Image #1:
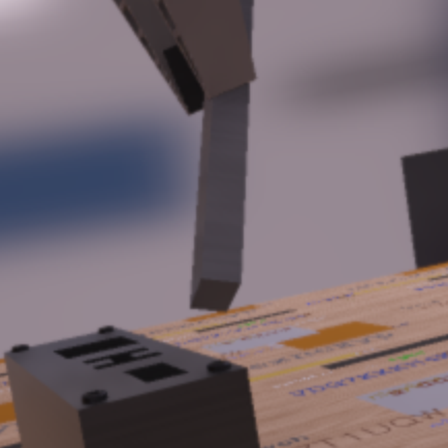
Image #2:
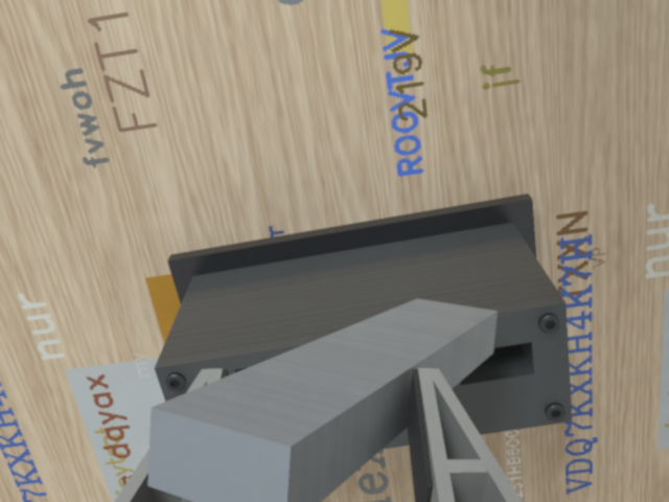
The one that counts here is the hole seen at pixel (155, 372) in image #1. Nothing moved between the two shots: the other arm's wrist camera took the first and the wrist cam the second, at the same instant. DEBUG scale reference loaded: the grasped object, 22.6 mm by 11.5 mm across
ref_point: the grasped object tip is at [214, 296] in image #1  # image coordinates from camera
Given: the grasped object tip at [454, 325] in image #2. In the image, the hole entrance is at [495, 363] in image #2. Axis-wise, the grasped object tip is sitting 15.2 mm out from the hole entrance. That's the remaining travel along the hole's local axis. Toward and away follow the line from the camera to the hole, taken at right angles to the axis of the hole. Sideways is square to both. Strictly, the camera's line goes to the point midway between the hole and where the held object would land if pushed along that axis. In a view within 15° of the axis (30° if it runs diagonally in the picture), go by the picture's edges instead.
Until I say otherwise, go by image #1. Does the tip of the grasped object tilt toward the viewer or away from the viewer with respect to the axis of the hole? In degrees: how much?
30 deg toward

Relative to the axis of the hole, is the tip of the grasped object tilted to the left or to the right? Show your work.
Tip at [214, 296]
50 mm back along its center line: [222, 150]
If it were straight, that would be at [186, 123]
The difference has a component of 36.7 px to the right
At about 3.32 px/mm, that's 36.7 / 3.32 = 11.1 mm
Its rear end leans asin(11.1 / 50) = 13° that way, so its tip points to the left
Answer: left

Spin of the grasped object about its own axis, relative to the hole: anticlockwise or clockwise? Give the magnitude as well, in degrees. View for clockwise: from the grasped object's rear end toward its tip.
10 deg clockwise

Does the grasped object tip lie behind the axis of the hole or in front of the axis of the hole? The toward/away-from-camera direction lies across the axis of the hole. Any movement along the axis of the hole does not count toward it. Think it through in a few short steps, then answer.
Image #1: tip at [214, 296], hole at [155, 372]
Image #2: tip at [454, 325], hole at [495, 363]
Let g be the gap along the axis, d the offset away from image #1's camera, and s the offset to the right in image #1
s ≈ 19.8 mm
In image #1 it looks 18.4 mm out along the axis: 0.98 g + 0.19 d - 0.01 s = 18.4
In image #2 it looks -6.5 mm across the axis (right is positive): -0.85 d + 0.52 s = -6.5
Solving: g = 15.1 mm, d = 19.8 mm
Answer: behind
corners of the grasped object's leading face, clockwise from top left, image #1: [201, 278], [241, 283], [226, 312], [189, 308]
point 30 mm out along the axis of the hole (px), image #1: [135, 261]
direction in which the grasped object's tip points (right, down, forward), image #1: [-0.03, 0.91, -0.41]
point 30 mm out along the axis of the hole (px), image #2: [520, 425]
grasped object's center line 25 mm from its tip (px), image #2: [424, 343]
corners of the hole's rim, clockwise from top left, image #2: [456, 353], [531, 341], [534, 374], [460, 385]
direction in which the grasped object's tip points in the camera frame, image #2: [0.45, -0.07, 0.89]
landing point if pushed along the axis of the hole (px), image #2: [445, 299]
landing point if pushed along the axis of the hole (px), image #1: [222, 347]

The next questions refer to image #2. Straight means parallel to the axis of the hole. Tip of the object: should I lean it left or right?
Left.
